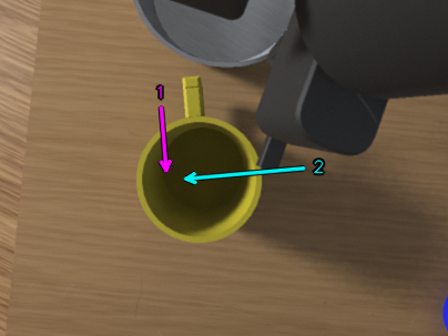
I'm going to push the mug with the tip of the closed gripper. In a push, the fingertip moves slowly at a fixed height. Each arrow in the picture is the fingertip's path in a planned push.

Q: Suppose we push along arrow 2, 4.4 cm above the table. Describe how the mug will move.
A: It slides, and turns clockwise by about 30° (seen from above).
